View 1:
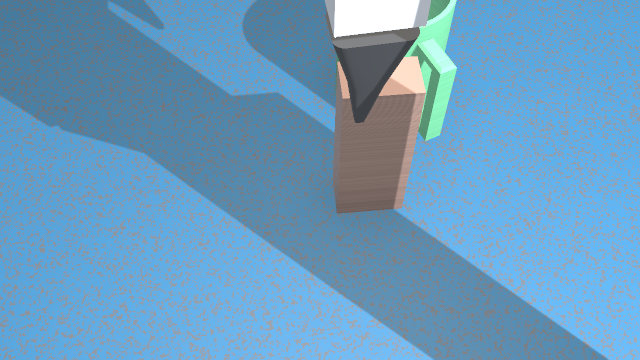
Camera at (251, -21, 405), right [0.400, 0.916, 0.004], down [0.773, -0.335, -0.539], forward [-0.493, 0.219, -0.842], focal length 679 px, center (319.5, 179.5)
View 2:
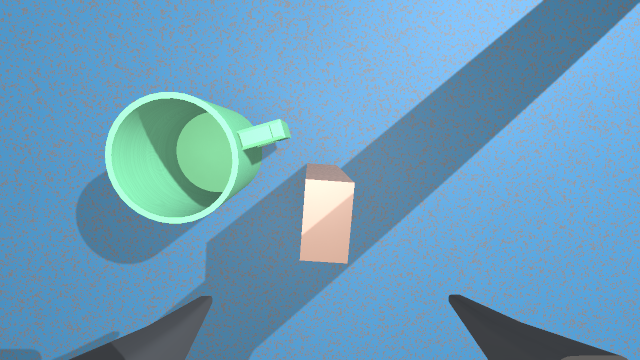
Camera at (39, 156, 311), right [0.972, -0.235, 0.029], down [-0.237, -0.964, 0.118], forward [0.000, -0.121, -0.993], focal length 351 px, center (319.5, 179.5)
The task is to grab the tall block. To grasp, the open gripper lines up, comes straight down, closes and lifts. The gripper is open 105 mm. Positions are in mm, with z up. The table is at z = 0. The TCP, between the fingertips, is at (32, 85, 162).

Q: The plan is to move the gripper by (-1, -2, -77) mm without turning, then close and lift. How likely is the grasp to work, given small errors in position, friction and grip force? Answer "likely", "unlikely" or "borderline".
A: borderline
